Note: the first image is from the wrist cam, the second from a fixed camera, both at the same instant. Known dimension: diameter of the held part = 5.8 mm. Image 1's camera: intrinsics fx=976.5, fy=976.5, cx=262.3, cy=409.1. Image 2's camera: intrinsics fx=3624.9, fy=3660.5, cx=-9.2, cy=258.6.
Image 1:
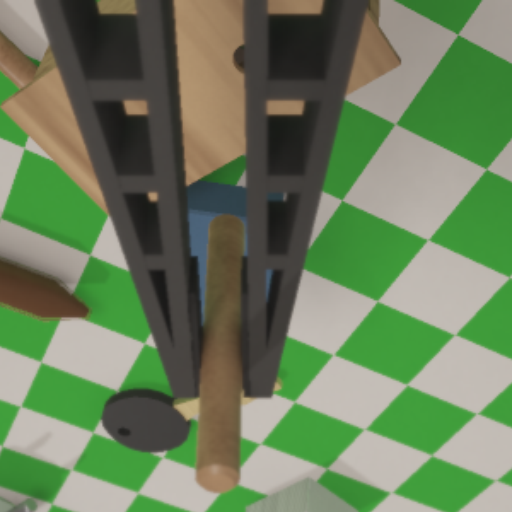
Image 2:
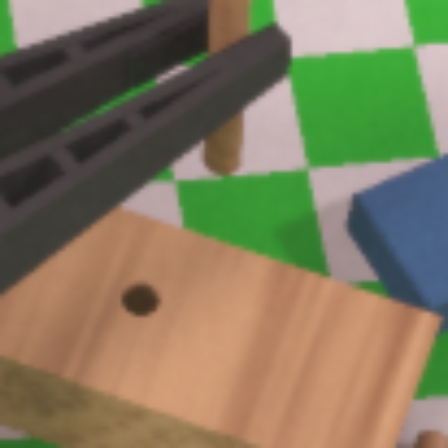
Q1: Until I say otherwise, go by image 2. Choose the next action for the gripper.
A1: Tilt the held part's rear end 4 deg to the right and 4 deg toward the viewer, pivoting on its tip. Shift the held part 9.1 mm to the left and 7.3 mm toward the viewer. Then guide it straight in.
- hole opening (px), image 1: (250, 59)
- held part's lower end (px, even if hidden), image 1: (226, 225)
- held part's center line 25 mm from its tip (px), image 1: (222, 337)
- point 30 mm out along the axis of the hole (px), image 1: (228, 166)
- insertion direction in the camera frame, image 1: [0.10, -0.76, 0.64]
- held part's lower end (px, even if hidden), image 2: (222, 163)
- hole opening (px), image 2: (140, 299)
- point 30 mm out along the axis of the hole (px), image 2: (155, 193)
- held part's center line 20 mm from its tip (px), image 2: (226, 77)
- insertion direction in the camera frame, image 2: [-0.04, 0.53, 0.85]
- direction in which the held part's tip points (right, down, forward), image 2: [0.02, 0.59, 0.80]
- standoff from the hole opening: 29.6 mm
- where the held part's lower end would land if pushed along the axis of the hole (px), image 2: (204, 268)
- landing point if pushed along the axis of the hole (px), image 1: (247, 119)
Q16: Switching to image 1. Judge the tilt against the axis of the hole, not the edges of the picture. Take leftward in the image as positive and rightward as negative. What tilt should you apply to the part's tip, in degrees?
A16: -6°
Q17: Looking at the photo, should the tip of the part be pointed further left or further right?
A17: It should be pointed further right.
